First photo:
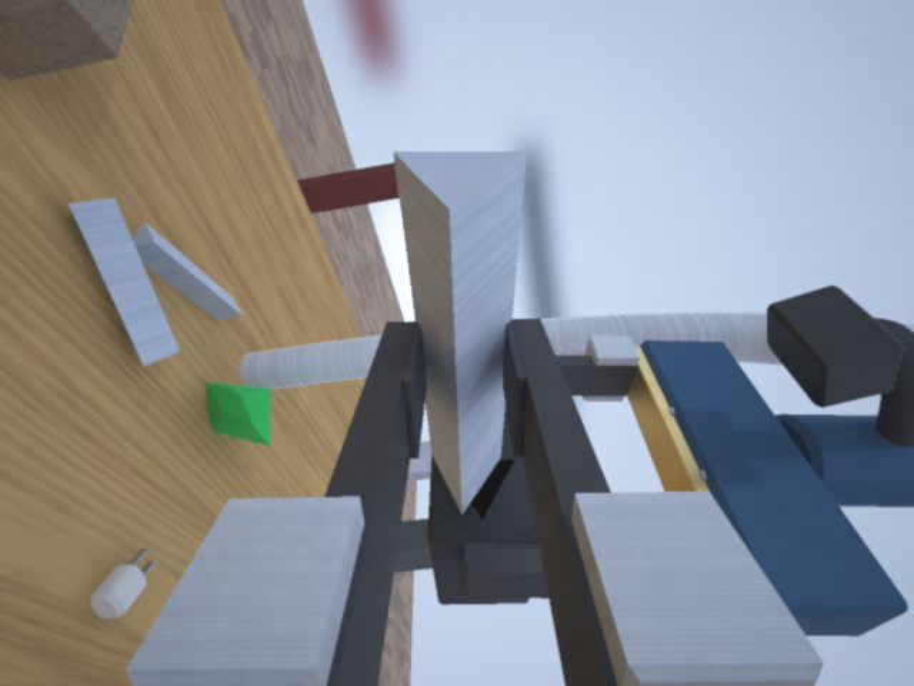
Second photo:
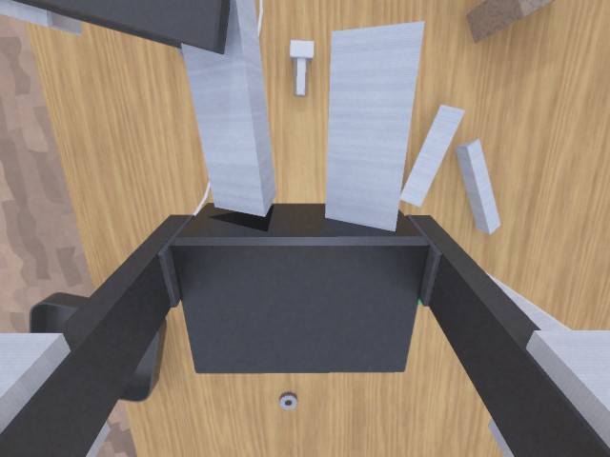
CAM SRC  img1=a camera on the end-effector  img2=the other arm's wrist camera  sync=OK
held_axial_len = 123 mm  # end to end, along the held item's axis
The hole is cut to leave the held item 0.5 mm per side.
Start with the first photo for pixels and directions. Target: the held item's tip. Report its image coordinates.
(464, 474)

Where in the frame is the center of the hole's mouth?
(480, 478)

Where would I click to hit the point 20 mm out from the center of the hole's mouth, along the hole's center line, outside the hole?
(480, 448)

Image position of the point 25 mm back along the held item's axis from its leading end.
(463, 439)

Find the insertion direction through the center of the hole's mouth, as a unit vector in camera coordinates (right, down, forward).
[0.03, 0.76, 0.65]

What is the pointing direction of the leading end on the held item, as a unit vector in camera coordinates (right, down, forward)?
[0.03, 0.70, 0.71]

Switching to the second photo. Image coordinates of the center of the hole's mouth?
(249, 217)

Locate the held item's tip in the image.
(252, 205)

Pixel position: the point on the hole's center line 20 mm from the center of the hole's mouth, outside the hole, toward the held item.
(246, 167)

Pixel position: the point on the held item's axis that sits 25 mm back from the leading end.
(243, 144)

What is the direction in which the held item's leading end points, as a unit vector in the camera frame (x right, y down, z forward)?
[0.07, 0.91, 0.40]

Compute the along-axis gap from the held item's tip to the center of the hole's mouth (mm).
3

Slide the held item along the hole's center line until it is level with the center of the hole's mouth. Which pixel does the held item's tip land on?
(252, 211)

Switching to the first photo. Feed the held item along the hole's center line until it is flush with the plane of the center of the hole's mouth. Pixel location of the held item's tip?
(464, 478)

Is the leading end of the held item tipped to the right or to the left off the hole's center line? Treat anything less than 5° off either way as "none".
none

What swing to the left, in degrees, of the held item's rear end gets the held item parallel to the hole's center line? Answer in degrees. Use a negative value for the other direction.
1

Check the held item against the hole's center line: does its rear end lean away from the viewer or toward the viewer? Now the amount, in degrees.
4° toward

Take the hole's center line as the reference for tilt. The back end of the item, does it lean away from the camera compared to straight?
No

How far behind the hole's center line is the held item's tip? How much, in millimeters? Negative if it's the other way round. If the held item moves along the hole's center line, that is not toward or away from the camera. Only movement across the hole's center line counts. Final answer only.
0

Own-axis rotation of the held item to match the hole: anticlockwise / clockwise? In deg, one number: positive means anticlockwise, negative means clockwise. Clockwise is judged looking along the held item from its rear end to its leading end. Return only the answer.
4

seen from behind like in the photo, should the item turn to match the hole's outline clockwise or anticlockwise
anticlockwise

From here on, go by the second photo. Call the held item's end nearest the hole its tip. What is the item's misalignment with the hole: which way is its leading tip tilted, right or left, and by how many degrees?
Right, 4 degrees
